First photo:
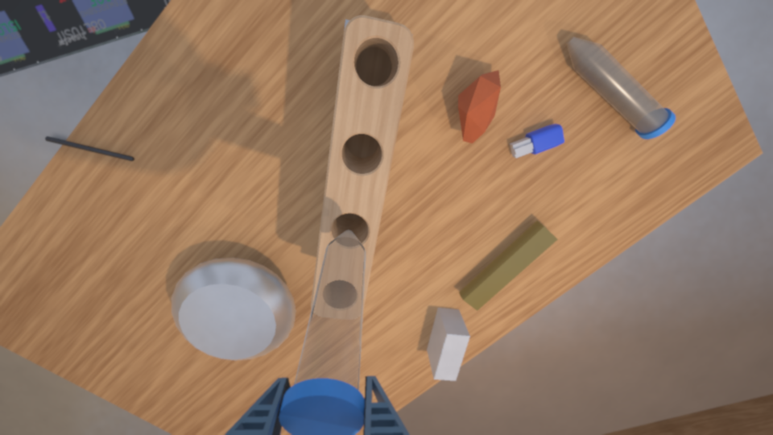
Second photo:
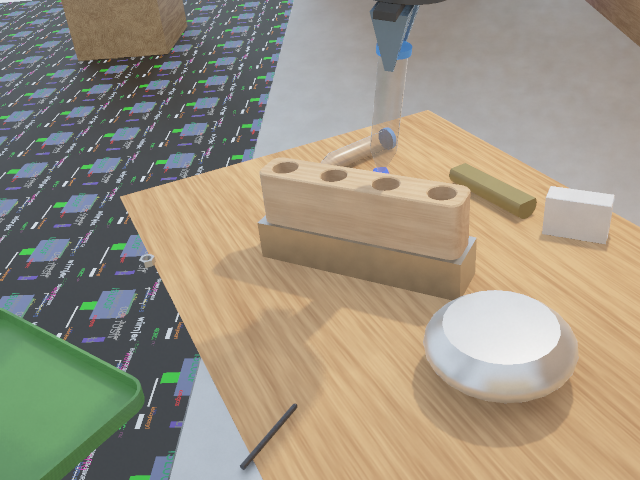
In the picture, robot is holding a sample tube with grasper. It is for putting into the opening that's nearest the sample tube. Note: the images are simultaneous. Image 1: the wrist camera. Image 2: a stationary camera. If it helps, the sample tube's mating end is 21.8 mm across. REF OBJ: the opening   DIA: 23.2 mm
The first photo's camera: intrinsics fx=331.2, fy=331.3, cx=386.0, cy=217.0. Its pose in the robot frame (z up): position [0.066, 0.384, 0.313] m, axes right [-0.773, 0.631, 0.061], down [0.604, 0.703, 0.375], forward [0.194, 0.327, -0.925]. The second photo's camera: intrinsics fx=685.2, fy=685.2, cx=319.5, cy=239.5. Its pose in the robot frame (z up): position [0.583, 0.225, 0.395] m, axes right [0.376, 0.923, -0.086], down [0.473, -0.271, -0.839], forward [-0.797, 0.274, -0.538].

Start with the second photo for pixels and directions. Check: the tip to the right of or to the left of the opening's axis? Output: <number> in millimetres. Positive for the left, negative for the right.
3.4

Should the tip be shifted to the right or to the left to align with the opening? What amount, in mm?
right, 3.4 mm

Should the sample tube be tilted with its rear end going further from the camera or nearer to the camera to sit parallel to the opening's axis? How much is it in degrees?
further, 4°

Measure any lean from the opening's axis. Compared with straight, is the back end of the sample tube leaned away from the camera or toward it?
Toward the camera

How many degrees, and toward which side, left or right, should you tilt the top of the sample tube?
7 degrees, left

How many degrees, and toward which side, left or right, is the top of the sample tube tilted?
7 degrees, right
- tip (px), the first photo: (348, 234)
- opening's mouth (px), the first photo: (349, 231)
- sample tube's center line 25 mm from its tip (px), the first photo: (344, 260)
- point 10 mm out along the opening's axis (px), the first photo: (349, 237)
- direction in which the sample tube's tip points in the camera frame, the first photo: [-0.02, -0.50, 0.86]
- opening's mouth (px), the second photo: (385, 183)
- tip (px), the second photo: (381, 170)
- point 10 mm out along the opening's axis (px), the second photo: (385, 172)
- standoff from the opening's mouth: 11.9 mm
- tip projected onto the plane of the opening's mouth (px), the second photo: (381, 183)
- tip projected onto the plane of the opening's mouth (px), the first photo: (349, 225)
